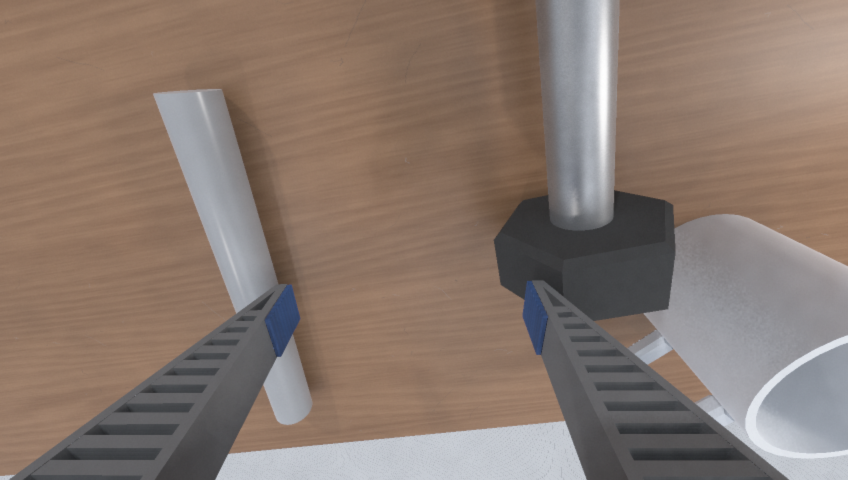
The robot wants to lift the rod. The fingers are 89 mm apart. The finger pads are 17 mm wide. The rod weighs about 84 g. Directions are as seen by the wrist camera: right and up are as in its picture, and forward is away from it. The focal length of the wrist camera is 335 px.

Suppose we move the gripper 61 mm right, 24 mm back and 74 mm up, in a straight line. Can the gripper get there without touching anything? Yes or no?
No
